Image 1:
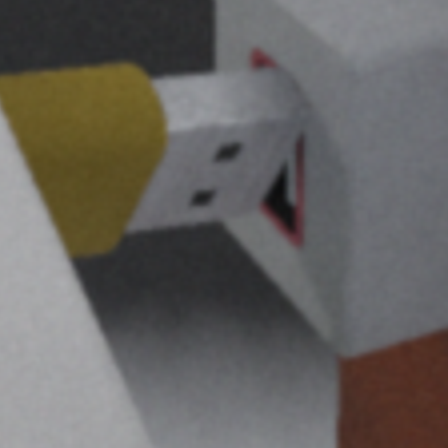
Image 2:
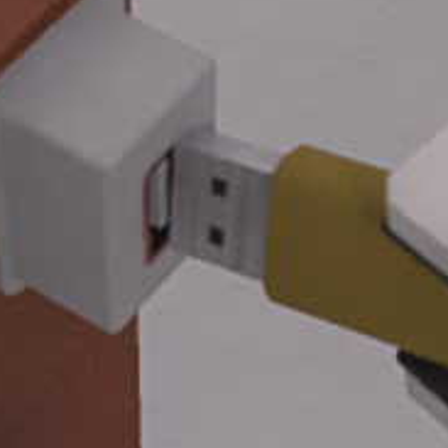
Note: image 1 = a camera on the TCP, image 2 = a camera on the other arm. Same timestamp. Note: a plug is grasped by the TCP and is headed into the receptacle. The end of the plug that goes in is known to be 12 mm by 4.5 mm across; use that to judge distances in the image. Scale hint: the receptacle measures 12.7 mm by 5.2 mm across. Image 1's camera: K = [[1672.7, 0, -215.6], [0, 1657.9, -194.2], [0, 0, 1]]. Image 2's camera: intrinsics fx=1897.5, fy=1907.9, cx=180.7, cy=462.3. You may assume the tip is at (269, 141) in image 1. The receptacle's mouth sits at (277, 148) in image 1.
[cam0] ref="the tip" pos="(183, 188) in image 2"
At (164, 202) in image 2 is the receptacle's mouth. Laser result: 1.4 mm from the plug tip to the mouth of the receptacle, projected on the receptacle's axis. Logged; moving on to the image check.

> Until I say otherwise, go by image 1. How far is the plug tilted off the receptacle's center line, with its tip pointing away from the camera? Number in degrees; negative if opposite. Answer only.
+9
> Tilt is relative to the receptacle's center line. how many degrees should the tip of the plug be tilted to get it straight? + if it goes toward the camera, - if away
+9°
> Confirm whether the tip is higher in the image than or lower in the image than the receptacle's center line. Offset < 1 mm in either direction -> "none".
none
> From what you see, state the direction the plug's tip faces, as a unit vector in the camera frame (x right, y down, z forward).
[0.95, -0.04, 0.31]
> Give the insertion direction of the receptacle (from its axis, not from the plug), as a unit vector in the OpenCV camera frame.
[0.96, -0.21, 0.20]
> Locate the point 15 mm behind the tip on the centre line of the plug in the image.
(83, 163)
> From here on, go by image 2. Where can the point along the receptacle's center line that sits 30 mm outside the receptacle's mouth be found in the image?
(417, 342)
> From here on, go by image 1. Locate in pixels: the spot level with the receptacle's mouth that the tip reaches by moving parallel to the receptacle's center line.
(286, 137)
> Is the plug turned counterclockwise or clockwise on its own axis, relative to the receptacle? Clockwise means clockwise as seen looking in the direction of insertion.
clockwise
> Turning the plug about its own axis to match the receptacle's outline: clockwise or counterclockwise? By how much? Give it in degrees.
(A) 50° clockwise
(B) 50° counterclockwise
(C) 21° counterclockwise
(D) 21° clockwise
C
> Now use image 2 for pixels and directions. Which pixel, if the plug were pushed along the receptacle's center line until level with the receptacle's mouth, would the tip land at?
(172, 182)
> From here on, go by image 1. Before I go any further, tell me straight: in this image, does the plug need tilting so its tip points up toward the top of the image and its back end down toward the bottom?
Yes
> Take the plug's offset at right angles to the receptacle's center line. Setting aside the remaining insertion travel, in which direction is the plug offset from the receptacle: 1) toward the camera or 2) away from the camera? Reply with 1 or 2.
1
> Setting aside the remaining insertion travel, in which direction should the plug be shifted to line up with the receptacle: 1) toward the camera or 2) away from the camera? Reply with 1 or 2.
2
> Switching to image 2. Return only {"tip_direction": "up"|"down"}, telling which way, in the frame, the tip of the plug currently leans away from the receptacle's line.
{"tip_direction": "down"}
